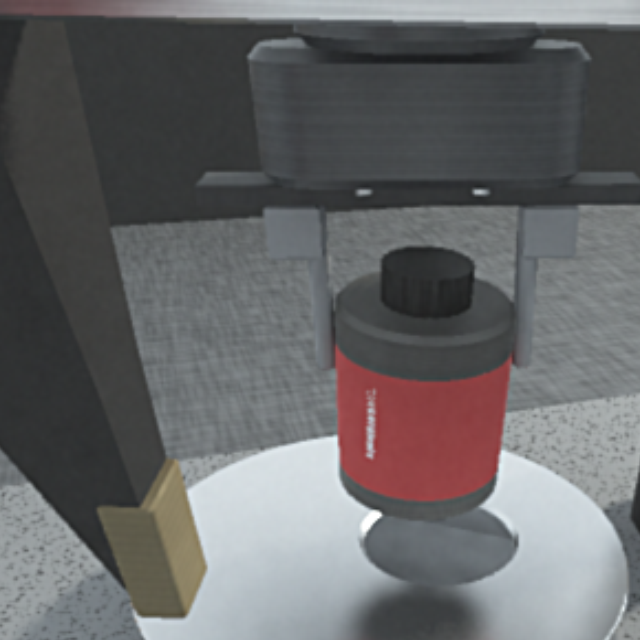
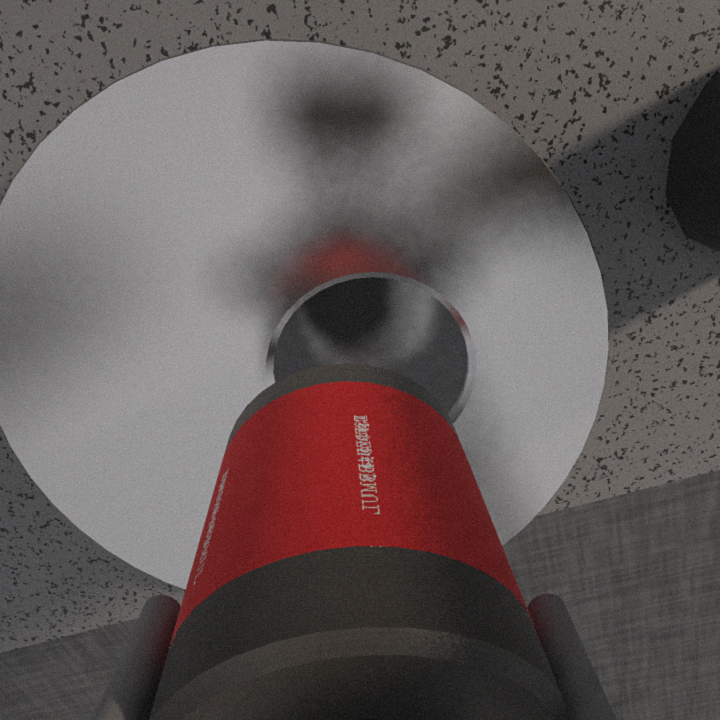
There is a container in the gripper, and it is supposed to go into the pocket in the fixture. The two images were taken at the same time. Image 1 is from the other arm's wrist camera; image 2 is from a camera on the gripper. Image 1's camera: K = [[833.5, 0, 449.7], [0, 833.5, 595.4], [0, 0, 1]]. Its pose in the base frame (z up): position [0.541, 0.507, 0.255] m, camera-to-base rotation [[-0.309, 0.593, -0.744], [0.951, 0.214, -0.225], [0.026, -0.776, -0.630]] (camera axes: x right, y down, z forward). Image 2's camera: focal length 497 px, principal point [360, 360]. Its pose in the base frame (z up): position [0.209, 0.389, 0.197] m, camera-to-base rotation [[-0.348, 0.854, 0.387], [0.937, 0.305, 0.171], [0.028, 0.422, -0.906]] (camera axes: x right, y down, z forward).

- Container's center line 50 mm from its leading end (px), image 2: [354, 648]
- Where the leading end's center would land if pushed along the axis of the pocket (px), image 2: [344, 398]
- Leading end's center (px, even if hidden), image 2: [343, 461]
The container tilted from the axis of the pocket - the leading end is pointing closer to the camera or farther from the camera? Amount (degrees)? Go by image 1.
Farther, 2 degrees
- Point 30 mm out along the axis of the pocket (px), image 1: [440, 473]
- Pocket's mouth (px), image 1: [439, 536]
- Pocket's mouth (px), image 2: [371, 374]
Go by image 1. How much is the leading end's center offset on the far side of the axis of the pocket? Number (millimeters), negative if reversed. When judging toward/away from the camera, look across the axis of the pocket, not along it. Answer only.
-9
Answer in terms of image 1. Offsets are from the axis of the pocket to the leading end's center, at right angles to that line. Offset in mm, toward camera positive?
9 mm
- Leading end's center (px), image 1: [418, 477]
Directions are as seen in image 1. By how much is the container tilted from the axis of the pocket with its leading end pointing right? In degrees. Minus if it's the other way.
-2
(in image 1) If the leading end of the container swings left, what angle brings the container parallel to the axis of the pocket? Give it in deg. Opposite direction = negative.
-2
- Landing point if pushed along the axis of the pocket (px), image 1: [418, 548]
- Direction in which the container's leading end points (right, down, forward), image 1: [-0.06, 0.75, 0.66]
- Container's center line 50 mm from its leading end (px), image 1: [423, 353]
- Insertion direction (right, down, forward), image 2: [-0.03, -0.42, 0.91]
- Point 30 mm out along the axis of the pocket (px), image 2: [377, 427]
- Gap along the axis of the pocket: 33 mm
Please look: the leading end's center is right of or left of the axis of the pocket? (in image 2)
Left
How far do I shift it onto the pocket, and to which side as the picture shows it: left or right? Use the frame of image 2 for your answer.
9 mm to the right
